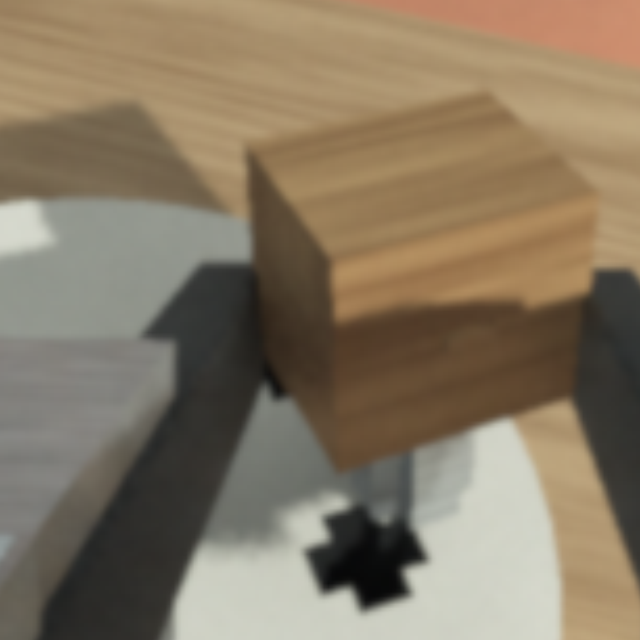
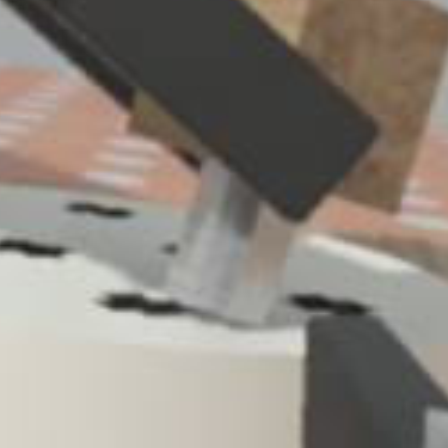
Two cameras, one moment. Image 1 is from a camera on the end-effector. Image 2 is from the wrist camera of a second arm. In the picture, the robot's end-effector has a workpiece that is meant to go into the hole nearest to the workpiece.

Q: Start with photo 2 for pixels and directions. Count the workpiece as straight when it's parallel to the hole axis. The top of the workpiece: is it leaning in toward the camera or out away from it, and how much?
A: Out away from the camera, 6.8 degrees
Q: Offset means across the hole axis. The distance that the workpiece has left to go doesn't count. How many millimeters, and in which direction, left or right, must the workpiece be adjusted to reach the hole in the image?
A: 10.7 mm, left
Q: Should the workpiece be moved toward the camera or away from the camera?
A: away from the camera
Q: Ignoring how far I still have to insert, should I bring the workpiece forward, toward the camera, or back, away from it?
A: I should bring it back.
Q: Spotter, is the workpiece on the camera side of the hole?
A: Yes
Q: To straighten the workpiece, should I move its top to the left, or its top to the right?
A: Top to the left
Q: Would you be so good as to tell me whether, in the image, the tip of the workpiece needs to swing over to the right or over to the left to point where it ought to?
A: It needs to swing 9.5° over to the right.
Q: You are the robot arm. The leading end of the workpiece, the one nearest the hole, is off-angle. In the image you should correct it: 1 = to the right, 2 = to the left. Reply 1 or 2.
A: 1
